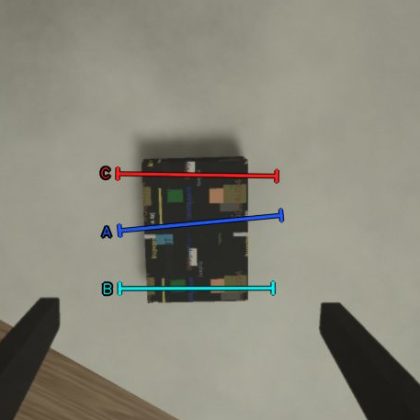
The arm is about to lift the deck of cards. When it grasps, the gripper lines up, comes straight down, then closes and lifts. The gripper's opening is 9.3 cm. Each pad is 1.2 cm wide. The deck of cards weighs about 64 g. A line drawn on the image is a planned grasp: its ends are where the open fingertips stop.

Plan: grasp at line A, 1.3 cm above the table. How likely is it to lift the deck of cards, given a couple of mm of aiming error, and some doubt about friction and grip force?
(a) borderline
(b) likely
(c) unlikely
b
